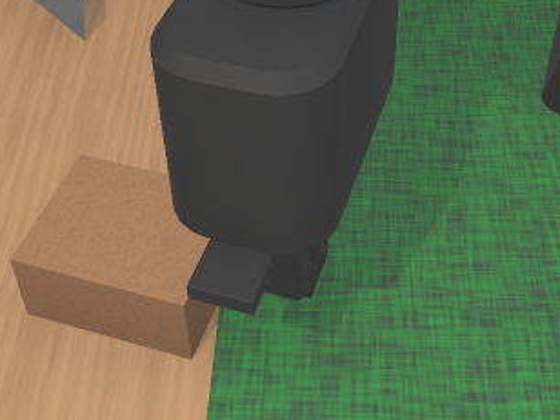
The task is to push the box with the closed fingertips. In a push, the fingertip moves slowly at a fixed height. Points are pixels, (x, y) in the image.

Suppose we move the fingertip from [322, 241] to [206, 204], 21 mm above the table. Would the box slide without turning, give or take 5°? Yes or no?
No
